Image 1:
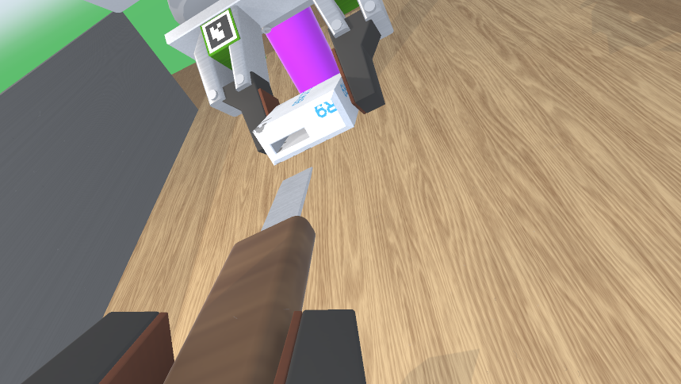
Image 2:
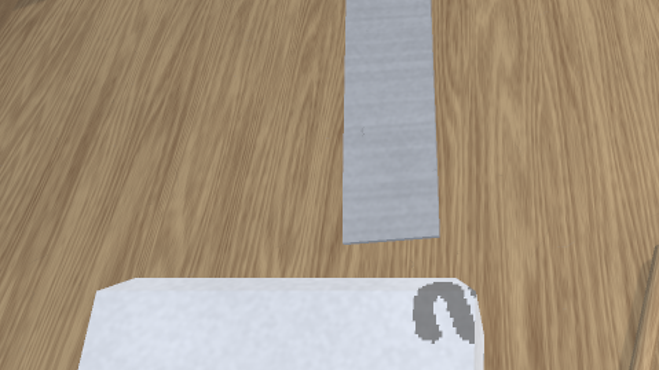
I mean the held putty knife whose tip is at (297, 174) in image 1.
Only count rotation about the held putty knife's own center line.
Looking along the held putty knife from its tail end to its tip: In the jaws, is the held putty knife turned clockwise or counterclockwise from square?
Counterclockwise
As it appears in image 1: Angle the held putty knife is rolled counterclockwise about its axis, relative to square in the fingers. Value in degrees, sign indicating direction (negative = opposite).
26
